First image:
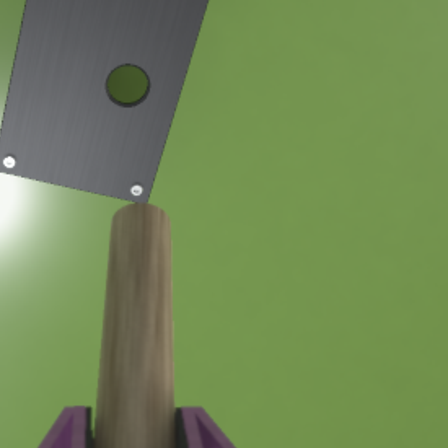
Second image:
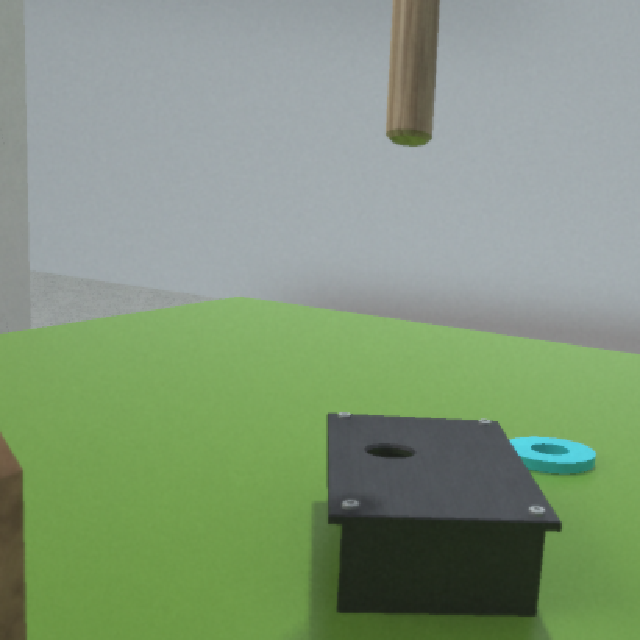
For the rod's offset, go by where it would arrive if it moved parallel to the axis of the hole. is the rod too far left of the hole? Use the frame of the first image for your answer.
yes
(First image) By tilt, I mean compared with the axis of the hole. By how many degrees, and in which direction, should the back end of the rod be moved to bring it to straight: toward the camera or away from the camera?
14°, toward the camera
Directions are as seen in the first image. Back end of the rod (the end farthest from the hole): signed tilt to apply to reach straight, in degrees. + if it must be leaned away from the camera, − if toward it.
-14°
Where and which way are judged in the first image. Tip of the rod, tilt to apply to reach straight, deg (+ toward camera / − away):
-14°
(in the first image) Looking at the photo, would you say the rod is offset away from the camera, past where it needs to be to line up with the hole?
Yes
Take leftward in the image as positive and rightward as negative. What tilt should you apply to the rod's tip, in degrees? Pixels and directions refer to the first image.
6°
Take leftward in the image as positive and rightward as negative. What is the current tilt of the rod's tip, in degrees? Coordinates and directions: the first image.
-6°
